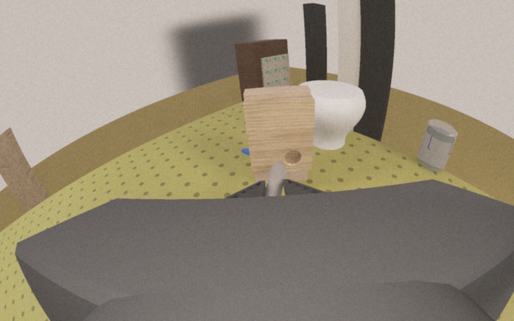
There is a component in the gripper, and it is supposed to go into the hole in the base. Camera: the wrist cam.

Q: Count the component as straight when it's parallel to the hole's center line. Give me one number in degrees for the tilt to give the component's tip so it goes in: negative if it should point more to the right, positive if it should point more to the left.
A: +11°

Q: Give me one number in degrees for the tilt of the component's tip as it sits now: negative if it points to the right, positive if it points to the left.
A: -11°

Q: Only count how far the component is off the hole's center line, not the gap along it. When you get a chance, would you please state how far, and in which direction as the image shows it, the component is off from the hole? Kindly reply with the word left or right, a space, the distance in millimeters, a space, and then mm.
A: left 12.9 mm

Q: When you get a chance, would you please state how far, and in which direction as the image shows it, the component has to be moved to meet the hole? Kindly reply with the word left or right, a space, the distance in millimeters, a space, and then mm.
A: right 12.9 mm
